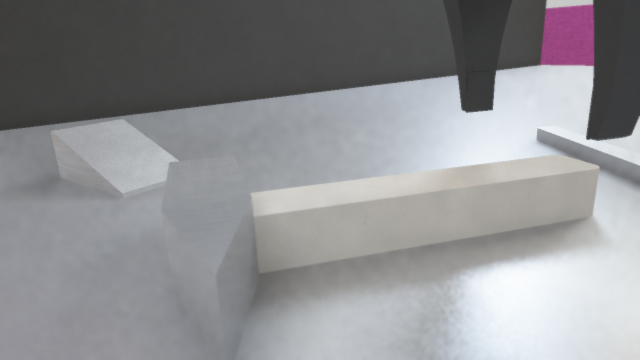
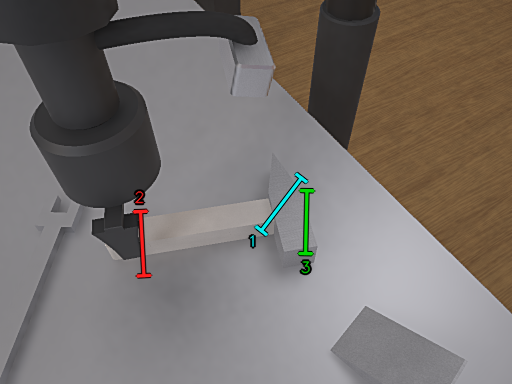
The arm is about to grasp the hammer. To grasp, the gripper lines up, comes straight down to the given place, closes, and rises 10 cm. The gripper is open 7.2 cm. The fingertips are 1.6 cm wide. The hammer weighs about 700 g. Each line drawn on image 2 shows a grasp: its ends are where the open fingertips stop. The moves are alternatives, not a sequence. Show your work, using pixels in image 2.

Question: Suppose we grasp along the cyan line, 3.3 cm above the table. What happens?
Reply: Open fingertips: (261, 230) and (301, 178)
Way in: clear.
Between the pads: nothing. They close 0.4 cm short of it.
Answer: The fingers miss it, and close on air.

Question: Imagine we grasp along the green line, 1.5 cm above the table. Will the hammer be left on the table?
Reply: Open fingertips: (305, 253) and (306, 190)
Way in: a finger hits the hammer at (315, 246).
Answer: Yes
